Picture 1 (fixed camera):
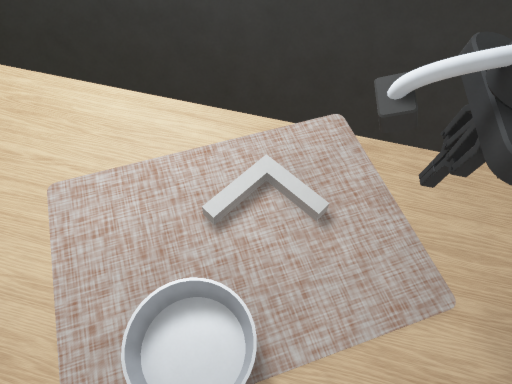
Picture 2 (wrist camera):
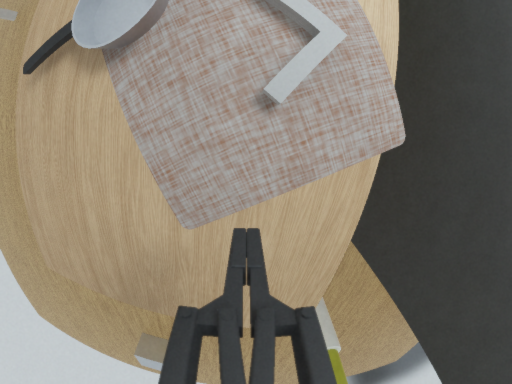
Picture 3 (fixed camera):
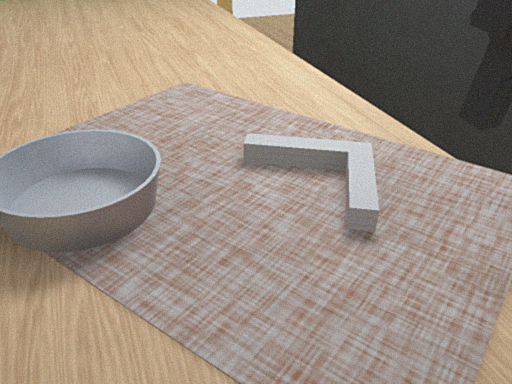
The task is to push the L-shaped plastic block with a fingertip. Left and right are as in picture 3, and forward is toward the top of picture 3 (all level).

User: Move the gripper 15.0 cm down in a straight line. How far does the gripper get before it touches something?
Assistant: About 13.6 cm
